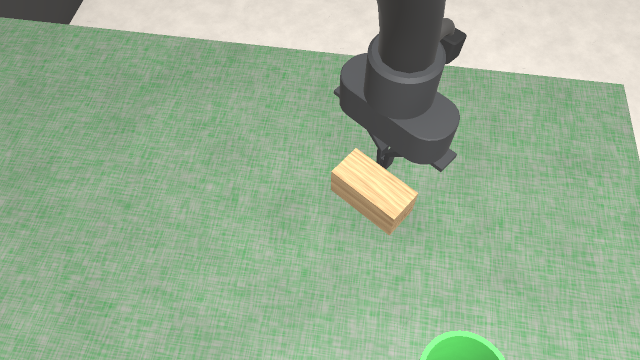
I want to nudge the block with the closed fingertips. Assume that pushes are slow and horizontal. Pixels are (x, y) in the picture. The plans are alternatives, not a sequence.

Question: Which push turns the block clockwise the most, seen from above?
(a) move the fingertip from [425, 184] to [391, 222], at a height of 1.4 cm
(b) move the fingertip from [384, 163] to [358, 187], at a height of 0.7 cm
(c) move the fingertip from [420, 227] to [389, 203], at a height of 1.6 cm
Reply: (a)
